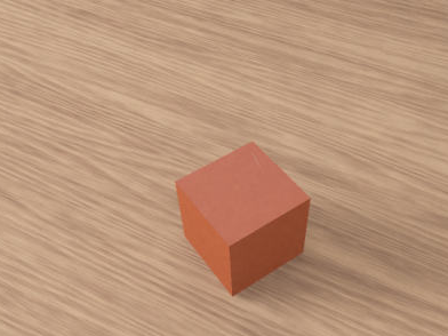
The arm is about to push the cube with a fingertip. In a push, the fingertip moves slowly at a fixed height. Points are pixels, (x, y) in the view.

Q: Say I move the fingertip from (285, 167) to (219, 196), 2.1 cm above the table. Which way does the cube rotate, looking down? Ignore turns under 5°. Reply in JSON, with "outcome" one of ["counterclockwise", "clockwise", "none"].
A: {"outcome": "counterclockwise"}
